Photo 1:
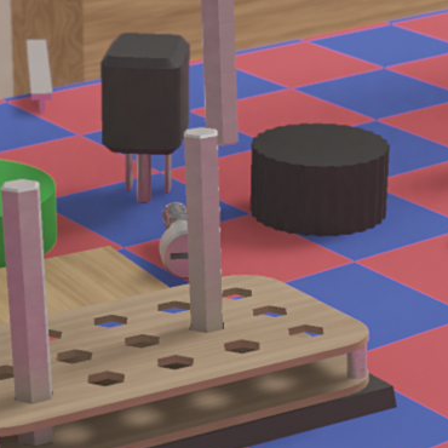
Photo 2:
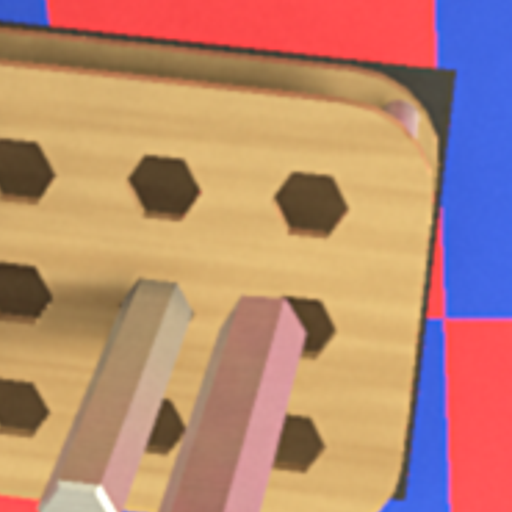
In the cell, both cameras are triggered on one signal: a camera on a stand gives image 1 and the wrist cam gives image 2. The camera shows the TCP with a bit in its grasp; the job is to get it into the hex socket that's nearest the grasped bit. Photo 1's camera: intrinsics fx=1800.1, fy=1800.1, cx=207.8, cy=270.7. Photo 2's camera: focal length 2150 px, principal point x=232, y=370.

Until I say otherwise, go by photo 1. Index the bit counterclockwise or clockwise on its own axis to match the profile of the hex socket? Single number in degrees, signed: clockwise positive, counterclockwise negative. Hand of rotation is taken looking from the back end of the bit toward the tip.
4
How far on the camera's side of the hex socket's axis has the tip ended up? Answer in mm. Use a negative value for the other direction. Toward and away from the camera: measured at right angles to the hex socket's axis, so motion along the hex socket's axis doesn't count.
-2.6
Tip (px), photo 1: x=222, y=141
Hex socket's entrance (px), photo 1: x=235, y=293
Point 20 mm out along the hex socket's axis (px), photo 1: x=233, y=220
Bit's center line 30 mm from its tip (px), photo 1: x=217, y=26
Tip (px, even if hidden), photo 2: x=263, y=328
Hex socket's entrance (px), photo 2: x=309, y=205
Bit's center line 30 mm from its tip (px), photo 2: x=221, y=469
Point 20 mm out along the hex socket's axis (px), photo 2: x=290, y=275
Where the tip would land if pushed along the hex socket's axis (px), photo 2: x=305, y=179
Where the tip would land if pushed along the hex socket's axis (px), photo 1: x=226, y=290
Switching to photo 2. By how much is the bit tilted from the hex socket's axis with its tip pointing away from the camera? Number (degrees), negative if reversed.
0
